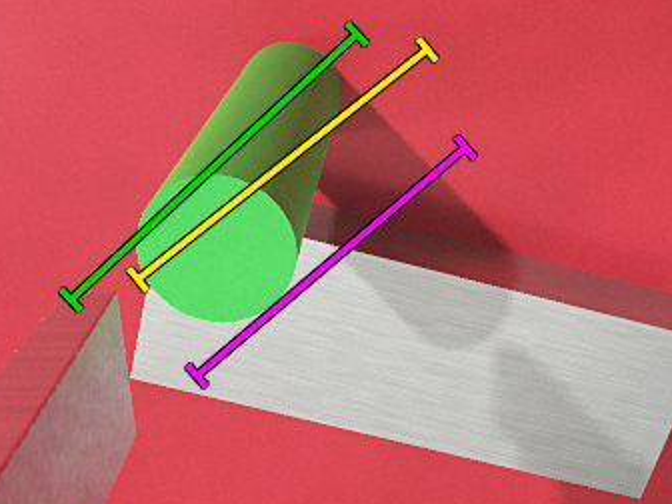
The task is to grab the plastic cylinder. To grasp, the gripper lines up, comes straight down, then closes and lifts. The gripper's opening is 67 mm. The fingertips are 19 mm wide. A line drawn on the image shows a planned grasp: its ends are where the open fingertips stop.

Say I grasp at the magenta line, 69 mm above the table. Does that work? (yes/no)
no
